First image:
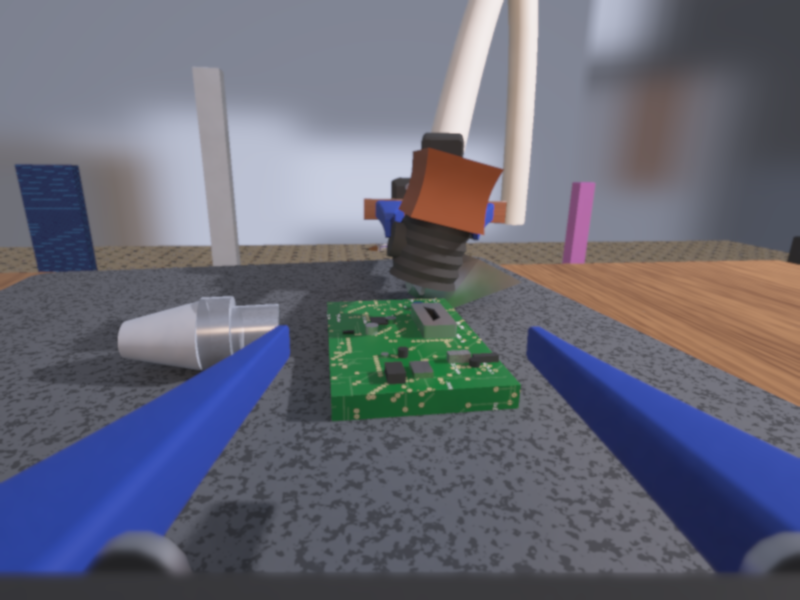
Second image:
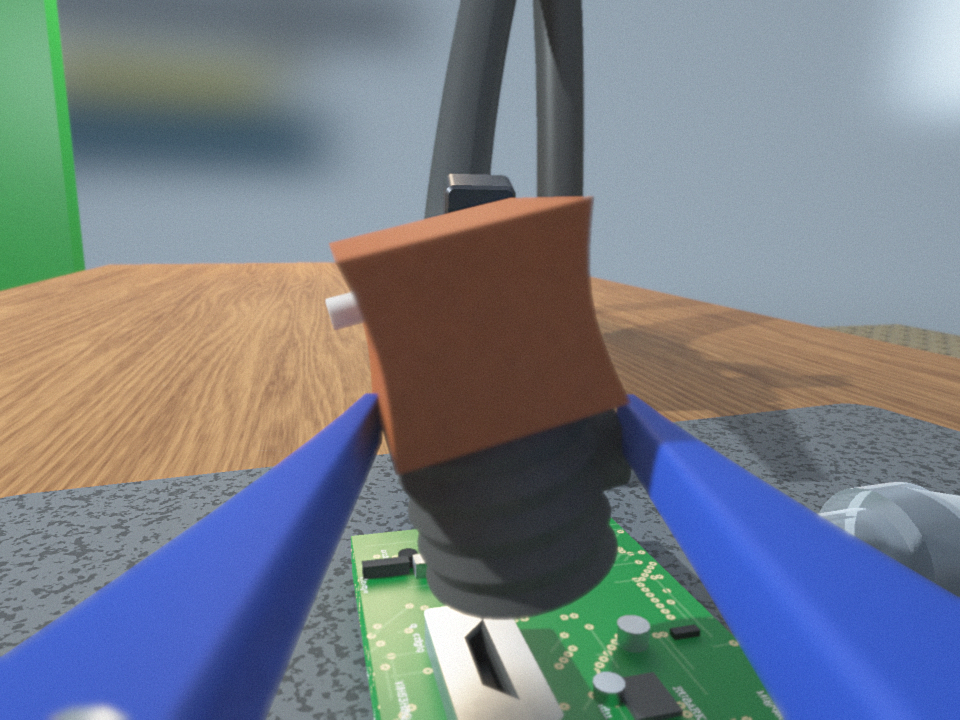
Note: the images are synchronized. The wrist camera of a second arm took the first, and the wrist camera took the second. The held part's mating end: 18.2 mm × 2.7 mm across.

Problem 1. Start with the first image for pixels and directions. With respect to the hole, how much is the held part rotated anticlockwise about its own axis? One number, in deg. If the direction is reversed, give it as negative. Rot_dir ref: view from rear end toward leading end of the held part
-1
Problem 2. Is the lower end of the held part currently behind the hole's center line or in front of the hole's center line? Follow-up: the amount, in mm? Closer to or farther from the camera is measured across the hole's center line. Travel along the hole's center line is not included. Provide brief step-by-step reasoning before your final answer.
The first image: leading end at (419,290), hole at (432,313)
The second image: leading end at (526,580), hole at (486,657)
Let g be the gap along the axis, d the offset away from the first image's camera, and s the offset to the right in the first image
s ≈ -7.2 mm
In the first image it looks 11.1 mm out along the axis: 0.95 g + 0.32 d + 0.01 s = 11.1
In the second image it looks 12.7 mm out along the axis: 0.82 g - 0.57 d - 0.02 s = 12.7
Solving: g = 12.9 mm, d = -3.4 mm
=> in front, 3.4 mm
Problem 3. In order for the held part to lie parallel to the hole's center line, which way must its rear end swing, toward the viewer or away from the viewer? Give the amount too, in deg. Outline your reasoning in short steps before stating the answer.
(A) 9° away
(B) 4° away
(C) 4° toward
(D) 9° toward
If it were straight, the held part would be seen about 74° from end-on
It's seen about 78° from end-on
Its rear end leans 78 - 74 = 4° away from the viewer, so its leading end points toward the viewer
=> C
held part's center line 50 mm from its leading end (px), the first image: (446,189)
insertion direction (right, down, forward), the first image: [-0.01, 0.95, 0.30]
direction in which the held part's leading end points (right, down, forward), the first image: [-0.25, 0.94, 0.24]
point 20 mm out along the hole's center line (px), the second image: (487,552)
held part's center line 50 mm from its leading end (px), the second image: (462,311)
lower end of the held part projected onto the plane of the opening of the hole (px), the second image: (525,645)
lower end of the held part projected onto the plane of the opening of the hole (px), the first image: (418,315)
